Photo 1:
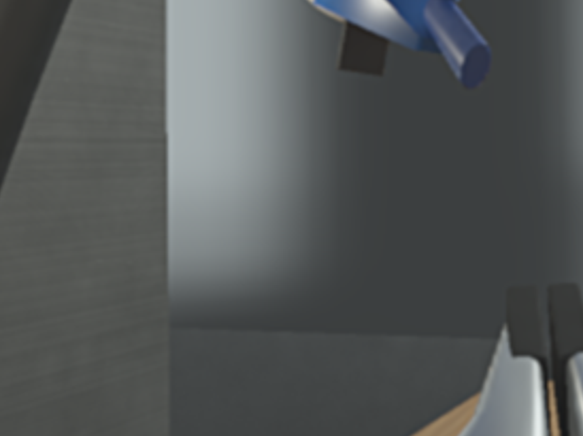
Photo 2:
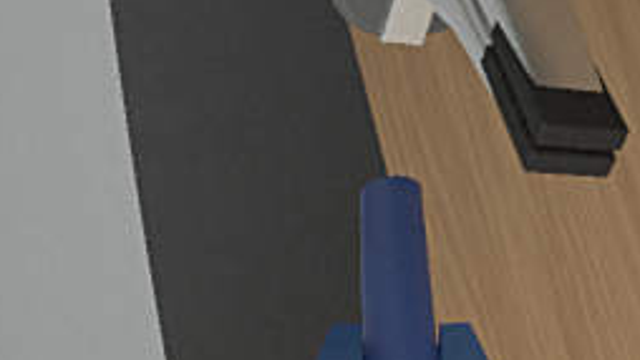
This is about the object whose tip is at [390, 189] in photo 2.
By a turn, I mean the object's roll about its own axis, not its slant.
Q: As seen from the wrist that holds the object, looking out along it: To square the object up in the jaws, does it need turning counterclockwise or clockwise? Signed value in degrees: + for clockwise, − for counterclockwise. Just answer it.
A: +7
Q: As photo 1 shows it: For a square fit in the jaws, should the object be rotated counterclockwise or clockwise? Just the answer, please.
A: counterclockwise
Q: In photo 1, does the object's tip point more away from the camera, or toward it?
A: toward
